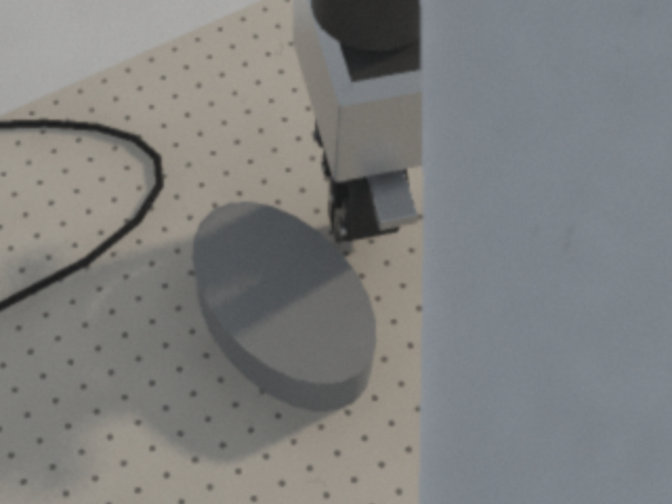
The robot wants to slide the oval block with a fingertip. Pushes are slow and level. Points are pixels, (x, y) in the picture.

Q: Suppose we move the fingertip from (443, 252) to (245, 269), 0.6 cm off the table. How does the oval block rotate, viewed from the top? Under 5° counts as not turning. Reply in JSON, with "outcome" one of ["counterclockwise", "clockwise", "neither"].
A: {"outcome": "counterclockwise"}
